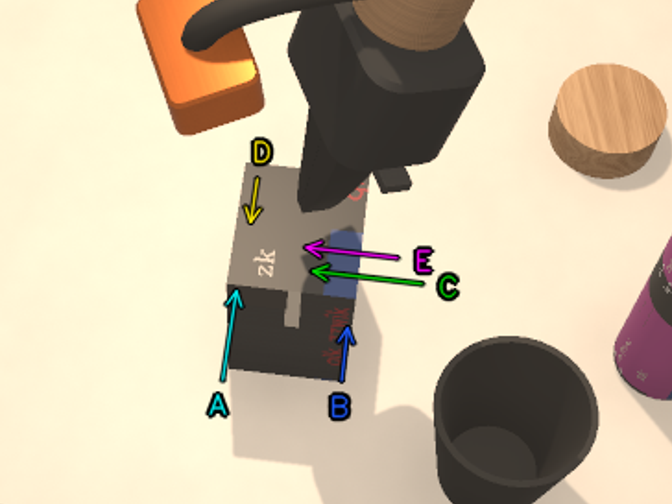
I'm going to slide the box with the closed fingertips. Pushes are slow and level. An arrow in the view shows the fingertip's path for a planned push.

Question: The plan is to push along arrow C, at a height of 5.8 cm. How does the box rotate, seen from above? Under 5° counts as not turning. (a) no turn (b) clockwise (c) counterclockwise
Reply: a
